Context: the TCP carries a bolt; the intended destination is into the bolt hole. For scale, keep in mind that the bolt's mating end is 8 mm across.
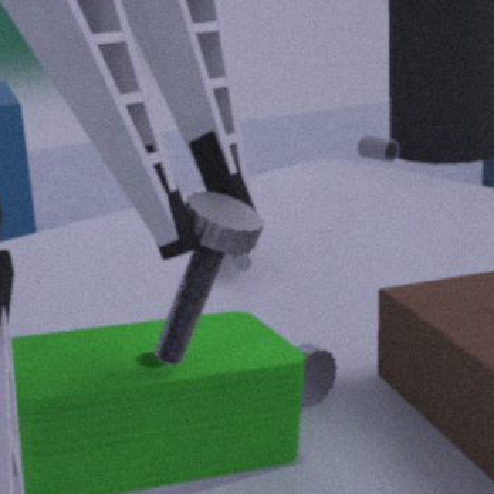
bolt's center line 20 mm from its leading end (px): (192,294)
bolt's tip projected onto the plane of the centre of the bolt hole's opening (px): (167,372)
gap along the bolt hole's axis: 4.6 mm
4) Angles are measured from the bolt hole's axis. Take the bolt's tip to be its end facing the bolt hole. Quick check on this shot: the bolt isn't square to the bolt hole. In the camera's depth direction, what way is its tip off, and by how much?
Away from the camera, 10°
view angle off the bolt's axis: 57°
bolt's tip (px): (167,356)
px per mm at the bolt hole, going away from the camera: 1.6
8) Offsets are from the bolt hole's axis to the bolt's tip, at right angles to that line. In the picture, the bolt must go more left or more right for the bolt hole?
More left
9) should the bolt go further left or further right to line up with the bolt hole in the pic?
further left
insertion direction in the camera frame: [0.01, 0.96, 0.27]
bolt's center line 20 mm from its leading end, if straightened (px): (170,284)
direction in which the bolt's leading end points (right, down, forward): [-0.25, 0.86, 0.45]
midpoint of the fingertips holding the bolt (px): (213,242)
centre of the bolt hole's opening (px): (151,359)
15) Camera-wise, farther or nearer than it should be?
Nearer
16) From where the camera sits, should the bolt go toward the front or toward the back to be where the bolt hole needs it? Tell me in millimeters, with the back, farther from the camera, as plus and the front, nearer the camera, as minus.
+7.1 mm
